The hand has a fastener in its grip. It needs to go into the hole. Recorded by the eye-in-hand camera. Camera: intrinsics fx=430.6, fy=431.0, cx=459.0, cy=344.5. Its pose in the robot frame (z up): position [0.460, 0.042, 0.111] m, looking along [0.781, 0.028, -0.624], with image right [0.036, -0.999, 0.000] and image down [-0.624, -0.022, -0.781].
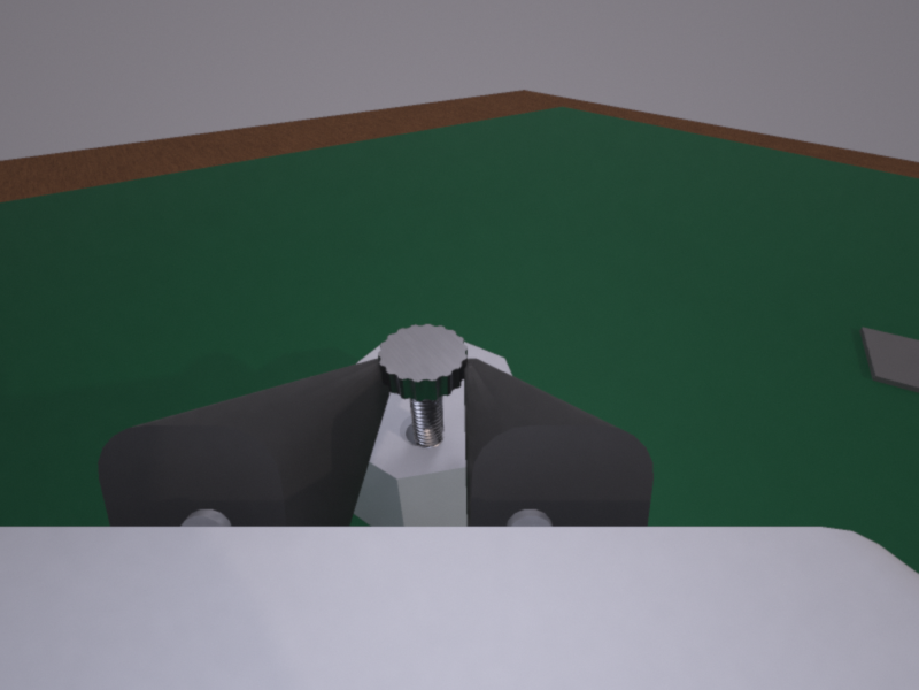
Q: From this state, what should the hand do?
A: Shift the fastener 2.2 mm left and 3.8 mm farther from the camera. Then push it straight in.
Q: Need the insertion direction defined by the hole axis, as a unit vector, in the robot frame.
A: [0.00, 0.00, -1.00]
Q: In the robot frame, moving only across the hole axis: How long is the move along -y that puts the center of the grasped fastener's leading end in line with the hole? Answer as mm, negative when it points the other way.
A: -2.8
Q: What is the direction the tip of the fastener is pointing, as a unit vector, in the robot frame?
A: [0.00, 0.00, -1.00]
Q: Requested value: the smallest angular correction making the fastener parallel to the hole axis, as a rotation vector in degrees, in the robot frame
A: [0, 0, 0]
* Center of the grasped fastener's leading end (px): [428, 437]
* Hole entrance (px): [421, 429]
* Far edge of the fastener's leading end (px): [427, 425]
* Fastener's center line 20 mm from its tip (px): [425, 392]
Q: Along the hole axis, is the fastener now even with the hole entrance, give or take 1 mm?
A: Yes
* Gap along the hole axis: 0.2 mm
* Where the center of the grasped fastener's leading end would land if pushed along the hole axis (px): [428, 437]
